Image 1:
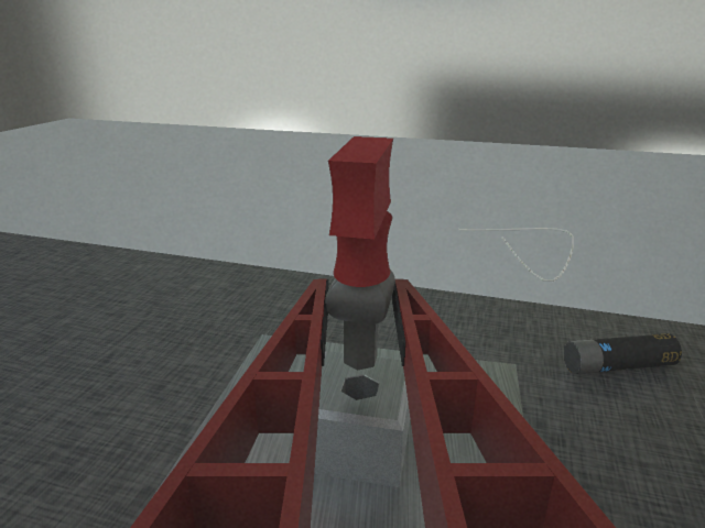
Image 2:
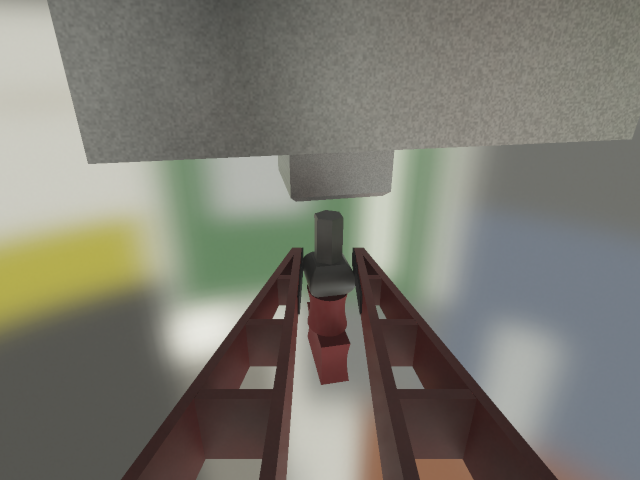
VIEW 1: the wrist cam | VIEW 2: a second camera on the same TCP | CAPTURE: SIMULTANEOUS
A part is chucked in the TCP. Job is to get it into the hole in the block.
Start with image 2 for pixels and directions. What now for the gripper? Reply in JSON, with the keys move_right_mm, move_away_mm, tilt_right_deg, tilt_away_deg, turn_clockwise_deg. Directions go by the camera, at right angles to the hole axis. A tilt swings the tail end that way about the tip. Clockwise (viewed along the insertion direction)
{"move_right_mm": -0.1, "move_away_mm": 0.4, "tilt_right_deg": 0, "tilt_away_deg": 0, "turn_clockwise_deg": 0}

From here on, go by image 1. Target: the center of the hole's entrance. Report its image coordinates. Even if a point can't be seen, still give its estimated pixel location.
(360, 386)

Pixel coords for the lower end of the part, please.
(360, 360)

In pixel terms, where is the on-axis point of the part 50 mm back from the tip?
(363, 193)

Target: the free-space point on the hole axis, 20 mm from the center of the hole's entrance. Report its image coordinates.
(360, 329)

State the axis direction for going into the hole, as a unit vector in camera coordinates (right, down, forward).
[0.00, 0.91, 0.42]

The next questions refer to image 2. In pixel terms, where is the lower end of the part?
(328, 215)

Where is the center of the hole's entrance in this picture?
(328, 186)

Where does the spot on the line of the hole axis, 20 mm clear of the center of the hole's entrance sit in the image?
(328, 242)

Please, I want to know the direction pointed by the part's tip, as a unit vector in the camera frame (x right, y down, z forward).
[0.00, -0.90, -0.43]

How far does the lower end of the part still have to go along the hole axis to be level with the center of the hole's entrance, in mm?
10 mm

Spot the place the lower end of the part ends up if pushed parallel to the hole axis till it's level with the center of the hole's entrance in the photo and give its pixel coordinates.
(329, 187)

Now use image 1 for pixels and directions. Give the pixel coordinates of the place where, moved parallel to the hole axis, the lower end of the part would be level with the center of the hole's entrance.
(360, 387)
